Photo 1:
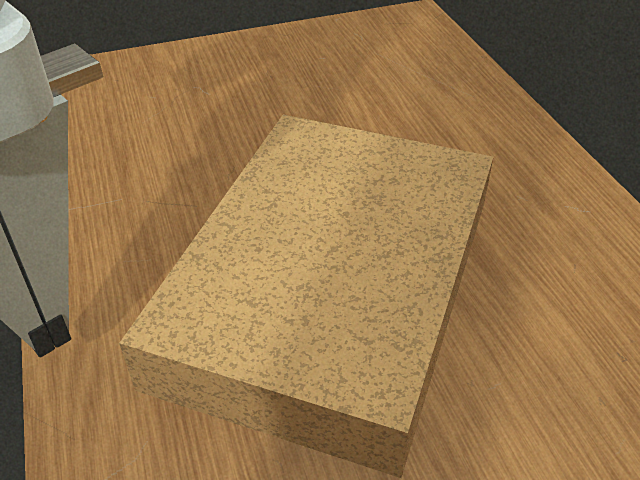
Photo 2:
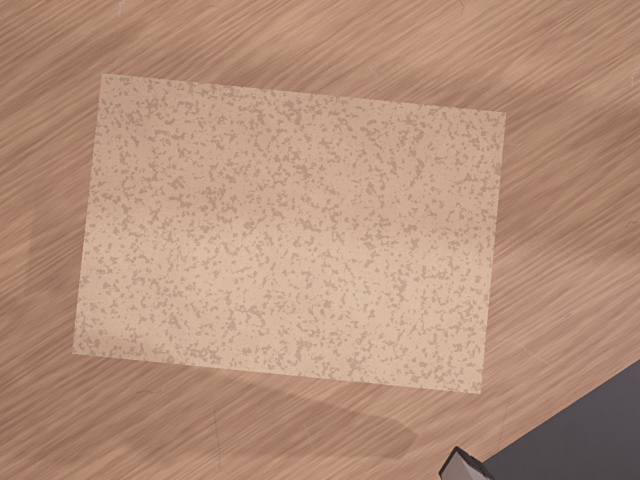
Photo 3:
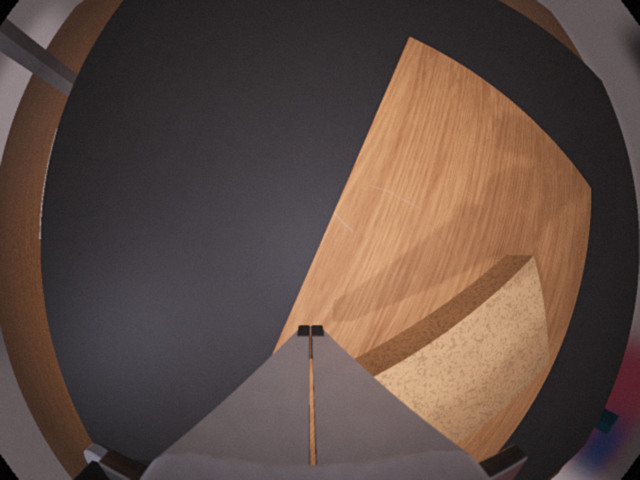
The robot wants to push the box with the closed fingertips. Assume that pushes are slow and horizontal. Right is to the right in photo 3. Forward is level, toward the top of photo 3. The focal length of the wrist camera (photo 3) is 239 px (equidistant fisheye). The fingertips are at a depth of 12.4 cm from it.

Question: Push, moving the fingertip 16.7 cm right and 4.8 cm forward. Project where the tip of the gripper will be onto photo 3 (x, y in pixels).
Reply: (532, 246)

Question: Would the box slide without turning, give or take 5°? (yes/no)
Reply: yes
